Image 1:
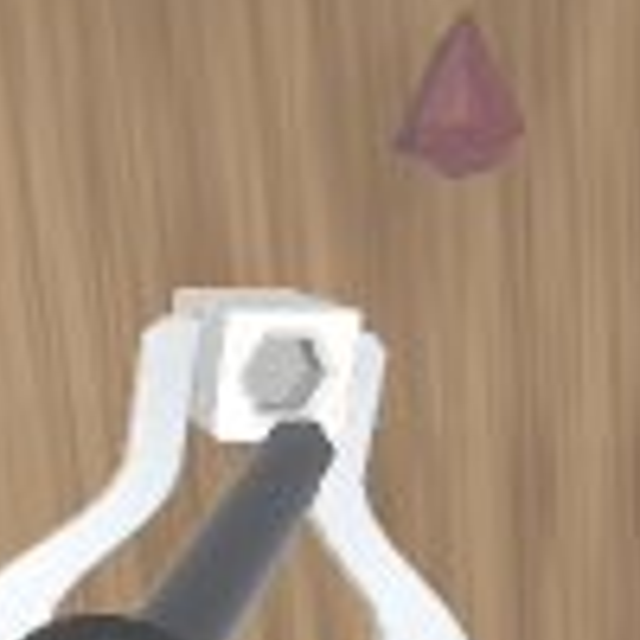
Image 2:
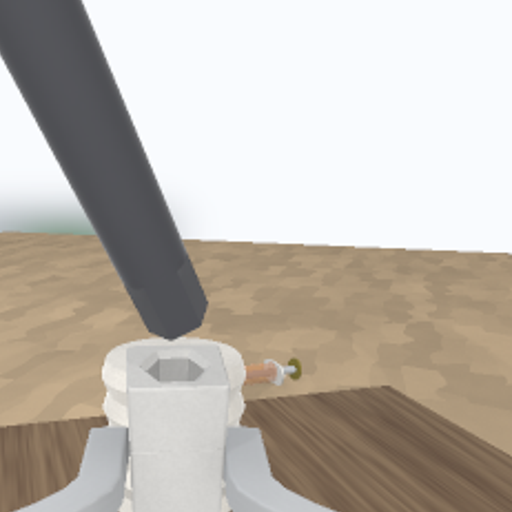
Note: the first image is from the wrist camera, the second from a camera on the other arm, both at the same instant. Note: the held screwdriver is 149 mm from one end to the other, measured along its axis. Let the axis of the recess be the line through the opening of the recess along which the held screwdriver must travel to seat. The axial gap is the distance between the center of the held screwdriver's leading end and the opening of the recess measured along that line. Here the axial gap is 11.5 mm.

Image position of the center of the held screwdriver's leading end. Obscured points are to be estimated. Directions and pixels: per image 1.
(297, 454)
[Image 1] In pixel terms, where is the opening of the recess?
(287, 376)
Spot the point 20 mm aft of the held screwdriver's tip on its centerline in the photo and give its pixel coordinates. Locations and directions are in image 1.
(258, 513)
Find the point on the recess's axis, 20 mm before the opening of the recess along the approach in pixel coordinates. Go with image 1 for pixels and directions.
(323, 396)
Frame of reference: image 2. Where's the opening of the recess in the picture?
(175, 364)
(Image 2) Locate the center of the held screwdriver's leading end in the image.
(179, 320)
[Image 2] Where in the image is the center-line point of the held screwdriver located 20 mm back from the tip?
(121, 198)
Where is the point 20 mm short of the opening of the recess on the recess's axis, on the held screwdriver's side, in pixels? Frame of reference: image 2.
(177, 245)
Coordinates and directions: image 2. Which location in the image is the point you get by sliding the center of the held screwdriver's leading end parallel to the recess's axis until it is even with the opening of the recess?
(178, 387)
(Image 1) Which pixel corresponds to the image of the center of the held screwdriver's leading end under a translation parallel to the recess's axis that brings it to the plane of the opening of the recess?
(278, 440)
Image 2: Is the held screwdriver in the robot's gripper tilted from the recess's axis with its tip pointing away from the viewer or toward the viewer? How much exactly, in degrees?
14 degrees away
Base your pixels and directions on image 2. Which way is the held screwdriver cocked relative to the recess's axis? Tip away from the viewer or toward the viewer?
Away
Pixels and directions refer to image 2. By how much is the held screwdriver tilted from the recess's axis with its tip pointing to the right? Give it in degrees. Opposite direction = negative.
22
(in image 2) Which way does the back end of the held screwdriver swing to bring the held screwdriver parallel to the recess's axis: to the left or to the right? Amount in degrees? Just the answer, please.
22 degrees right
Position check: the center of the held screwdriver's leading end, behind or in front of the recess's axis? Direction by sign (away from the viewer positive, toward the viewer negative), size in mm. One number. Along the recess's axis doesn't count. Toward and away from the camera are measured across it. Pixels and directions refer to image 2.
-7.4
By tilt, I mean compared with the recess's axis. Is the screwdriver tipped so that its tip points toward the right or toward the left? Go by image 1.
Its tip points toward the right.
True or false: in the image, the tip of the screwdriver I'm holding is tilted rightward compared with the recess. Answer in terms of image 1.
True
